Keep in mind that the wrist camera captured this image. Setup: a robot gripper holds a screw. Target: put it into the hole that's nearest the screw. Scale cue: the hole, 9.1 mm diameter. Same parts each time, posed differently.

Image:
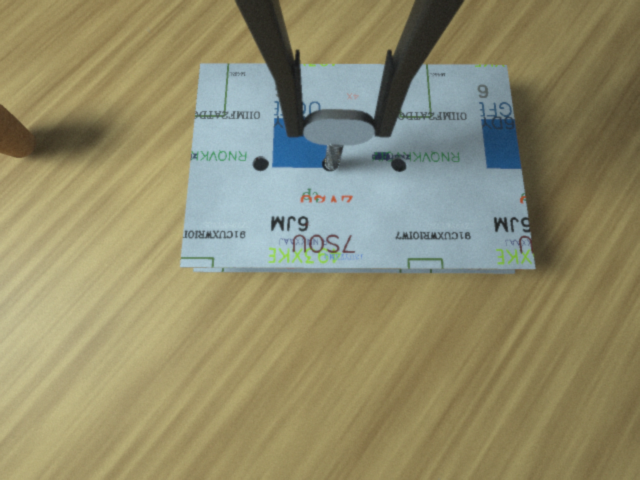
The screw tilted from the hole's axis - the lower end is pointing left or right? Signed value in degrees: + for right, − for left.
-3

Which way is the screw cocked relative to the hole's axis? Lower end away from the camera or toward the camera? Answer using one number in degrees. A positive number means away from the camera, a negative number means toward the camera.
+1

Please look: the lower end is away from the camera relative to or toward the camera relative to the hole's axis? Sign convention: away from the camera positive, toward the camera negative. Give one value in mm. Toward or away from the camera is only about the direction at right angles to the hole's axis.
-0.8

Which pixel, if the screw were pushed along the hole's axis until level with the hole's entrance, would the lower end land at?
[331, 165]

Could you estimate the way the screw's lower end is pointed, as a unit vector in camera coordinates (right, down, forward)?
[-0.05, 0.20, 0.98]

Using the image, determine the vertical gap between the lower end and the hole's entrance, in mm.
2.3 mm

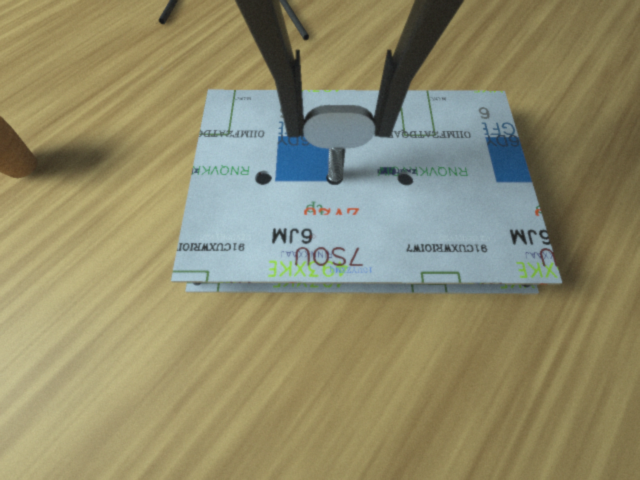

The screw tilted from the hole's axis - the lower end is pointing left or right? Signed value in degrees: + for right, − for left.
0

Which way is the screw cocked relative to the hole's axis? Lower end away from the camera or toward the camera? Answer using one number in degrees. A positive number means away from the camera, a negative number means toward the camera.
0

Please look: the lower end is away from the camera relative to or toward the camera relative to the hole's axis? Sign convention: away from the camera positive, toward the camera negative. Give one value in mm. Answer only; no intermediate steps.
+1.4

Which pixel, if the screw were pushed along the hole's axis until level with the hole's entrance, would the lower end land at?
[335, 175]

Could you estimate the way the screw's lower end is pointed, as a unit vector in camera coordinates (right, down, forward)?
[0.00, 0.40, 0.91]

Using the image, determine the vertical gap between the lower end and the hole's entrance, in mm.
0.2 mm

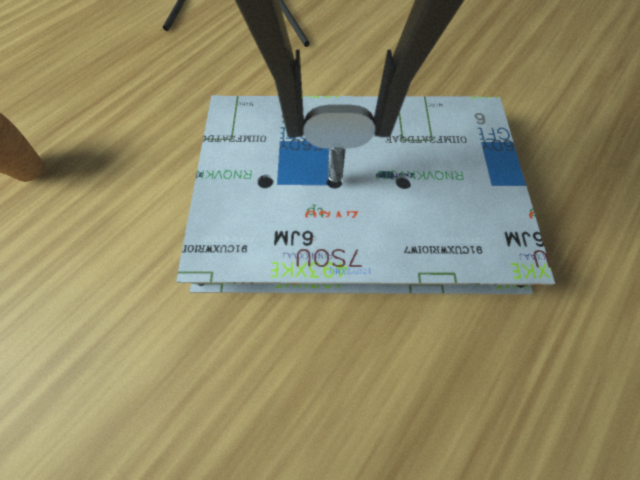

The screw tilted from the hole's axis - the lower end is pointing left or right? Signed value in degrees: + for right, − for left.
0

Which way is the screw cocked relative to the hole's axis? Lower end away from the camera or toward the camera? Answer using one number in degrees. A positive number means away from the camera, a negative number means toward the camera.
0

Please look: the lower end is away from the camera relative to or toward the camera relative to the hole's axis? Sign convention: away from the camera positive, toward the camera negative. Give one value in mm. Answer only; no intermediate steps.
0.0

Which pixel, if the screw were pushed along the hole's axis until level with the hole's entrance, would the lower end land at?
[335, 181]

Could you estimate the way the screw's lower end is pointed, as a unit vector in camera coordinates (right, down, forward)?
[0.00, 0.41, 0.91]

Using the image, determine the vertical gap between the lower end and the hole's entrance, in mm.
5.5 mm

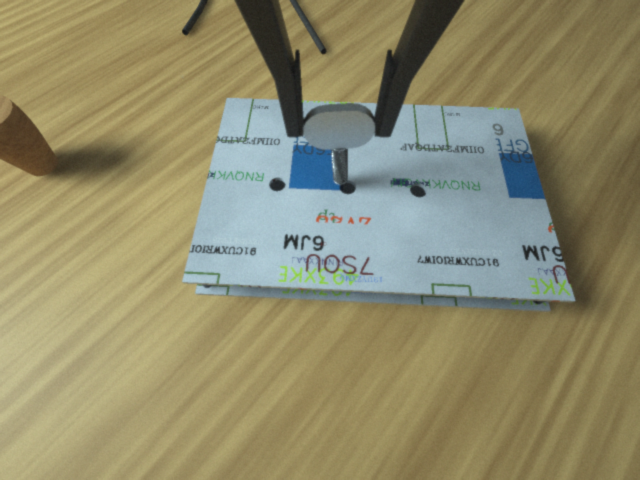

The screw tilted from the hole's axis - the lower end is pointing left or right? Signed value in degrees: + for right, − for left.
+5

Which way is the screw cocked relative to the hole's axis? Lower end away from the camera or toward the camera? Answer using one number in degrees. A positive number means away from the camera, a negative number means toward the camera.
-1

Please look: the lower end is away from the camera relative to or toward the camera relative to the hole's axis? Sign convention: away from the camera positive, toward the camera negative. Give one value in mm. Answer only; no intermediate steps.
+2.0

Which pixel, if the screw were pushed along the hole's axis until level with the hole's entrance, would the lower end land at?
[340, 183]

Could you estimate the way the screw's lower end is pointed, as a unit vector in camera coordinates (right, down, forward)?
[0.08, 0.46, 0.88]

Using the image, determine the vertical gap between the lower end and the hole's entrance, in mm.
4.0 mm

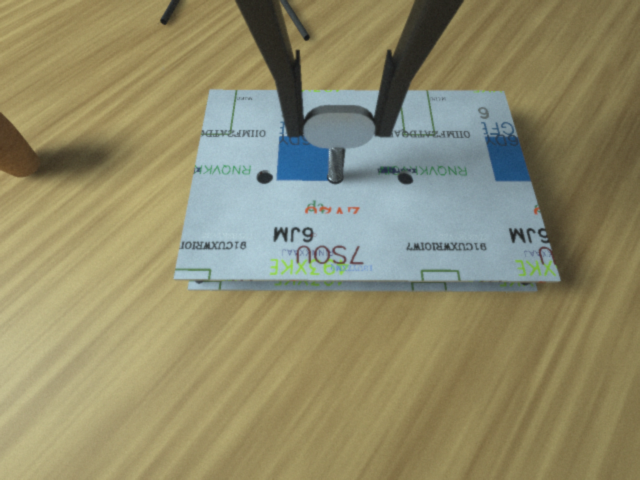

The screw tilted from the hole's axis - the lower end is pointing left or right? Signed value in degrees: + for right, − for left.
0

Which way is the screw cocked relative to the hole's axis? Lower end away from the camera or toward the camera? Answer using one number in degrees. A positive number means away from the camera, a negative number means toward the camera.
0

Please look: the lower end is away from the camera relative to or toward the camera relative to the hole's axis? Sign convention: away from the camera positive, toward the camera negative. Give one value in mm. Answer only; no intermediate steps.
0.0

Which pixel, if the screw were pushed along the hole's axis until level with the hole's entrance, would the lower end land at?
[335, 177]

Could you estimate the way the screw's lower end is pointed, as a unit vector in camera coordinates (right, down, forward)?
[0.00, 0.40, 0.91]

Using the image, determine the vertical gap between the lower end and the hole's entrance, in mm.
1.4 mm

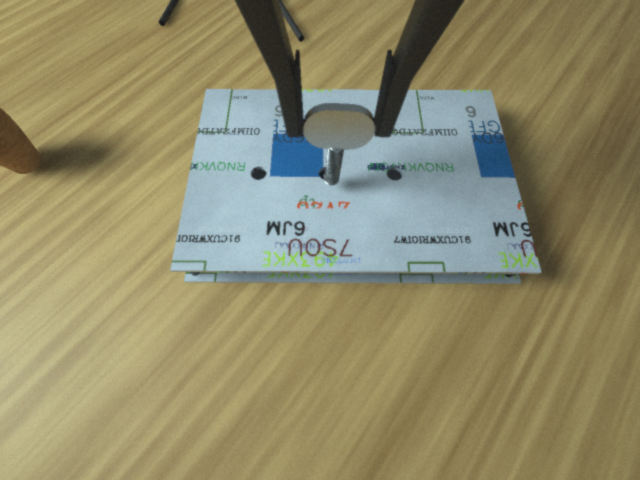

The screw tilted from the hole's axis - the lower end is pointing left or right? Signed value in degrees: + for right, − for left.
-3

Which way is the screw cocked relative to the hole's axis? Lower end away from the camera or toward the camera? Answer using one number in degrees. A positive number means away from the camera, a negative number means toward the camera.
-5

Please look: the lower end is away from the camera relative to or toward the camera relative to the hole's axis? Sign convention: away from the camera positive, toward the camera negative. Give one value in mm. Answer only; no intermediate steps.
-8.6

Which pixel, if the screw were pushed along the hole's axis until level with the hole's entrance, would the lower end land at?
[331, 186]

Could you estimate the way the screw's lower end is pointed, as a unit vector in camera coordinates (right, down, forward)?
[-0.06, 0.48, 0.88]

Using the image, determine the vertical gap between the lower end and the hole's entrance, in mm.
6.3 mm

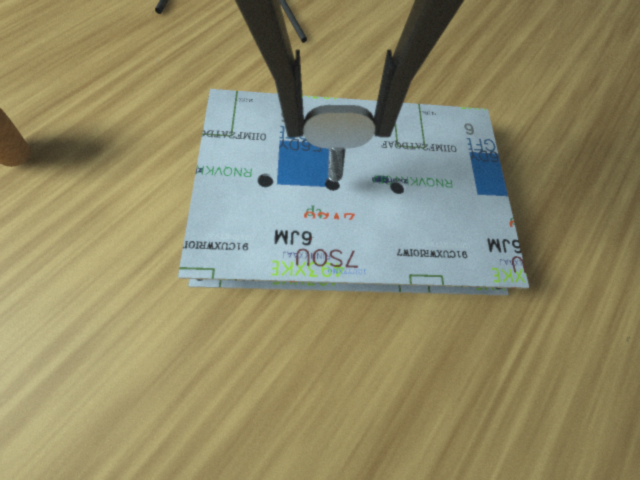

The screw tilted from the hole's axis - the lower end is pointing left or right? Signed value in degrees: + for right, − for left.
+5

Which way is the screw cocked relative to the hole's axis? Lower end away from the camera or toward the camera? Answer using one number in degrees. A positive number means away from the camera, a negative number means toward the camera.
-1

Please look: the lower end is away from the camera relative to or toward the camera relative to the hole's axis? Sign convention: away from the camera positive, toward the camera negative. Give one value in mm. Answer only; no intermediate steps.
-2.4

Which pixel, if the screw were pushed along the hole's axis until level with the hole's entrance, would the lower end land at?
[332, 187]

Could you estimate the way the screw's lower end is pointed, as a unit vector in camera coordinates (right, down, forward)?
[0.00, 0.40, 0.91]

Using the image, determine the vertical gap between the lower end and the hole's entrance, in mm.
12.2 mm

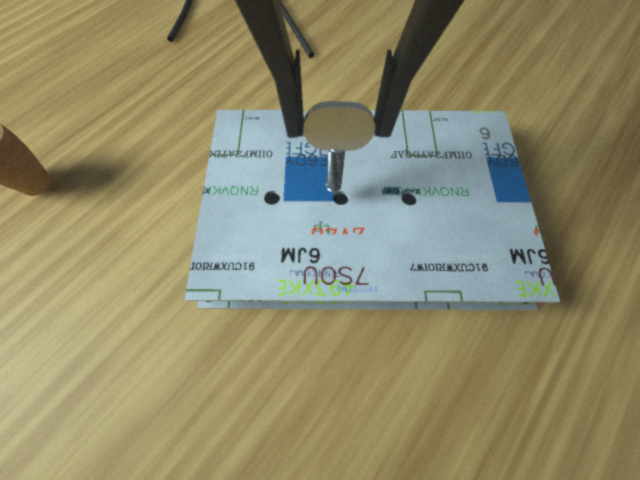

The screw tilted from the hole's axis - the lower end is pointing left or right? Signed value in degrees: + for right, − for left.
0

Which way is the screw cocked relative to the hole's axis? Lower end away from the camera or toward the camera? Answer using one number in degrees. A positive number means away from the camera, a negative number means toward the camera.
-13

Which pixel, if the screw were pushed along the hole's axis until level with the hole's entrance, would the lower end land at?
[333, 197]

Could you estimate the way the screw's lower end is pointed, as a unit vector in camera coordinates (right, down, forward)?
[-0.03, 0.60, 0.80]

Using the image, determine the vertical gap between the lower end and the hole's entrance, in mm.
11.1 mm
